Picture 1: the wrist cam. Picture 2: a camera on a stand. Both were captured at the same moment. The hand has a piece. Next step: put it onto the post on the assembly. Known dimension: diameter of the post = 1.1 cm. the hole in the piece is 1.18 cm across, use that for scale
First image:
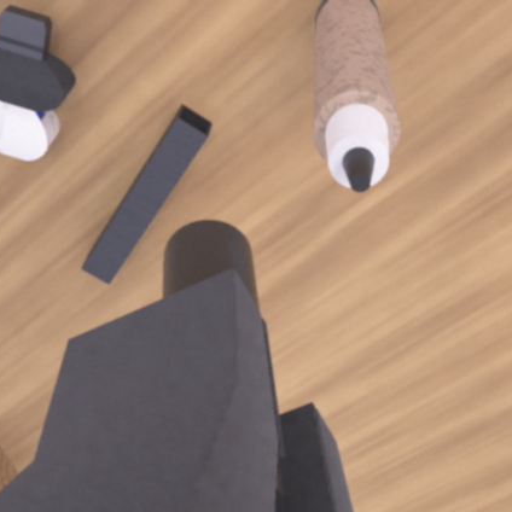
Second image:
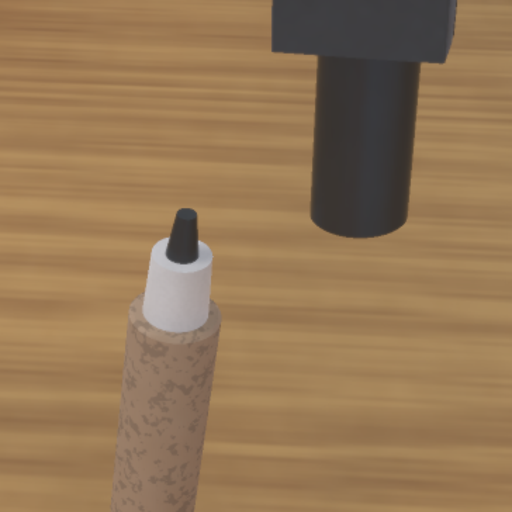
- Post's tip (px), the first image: [360, 183]
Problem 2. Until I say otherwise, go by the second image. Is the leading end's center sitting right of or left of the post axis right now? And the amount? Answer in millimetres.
Right, 26.1 mm
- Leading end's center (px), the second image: [358, 215]
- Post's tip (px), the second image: [186, 213]
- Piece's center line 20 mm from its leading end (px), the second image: [366, 94]
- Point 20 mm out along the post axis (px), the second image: [199, 105]
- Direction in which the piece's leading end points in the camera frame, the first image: [-0.04, -0.58, 0.81]
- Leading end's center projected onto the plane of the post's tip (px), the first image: [212, 237]
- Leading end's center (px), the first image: [207, 257]
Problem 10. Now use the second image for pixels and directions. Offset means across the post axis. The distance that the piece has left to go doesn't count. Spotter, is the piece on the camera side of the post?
Yes
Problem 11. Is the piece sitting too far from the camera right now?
No
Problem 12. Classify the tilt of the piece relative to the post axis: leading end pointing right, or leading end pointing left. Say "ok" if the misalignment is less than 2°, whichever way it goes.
Right
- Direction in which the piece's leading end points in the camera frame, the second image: [0.09, 0.81, 0.58]
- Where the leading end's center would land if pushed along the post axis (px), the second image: [351, 250]
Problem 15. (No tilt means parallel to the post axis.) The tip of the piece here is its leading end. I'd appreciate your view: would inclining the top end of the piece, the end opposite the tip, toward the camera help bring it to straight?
Yes
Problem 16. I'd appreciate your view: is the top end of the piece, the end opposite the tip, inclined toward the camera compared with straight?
No
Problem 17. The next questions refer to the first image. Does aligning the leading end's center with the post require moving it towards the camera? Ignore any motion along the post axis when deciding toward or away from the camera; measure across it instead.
Yes
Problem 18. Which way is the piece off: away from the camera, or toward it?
away
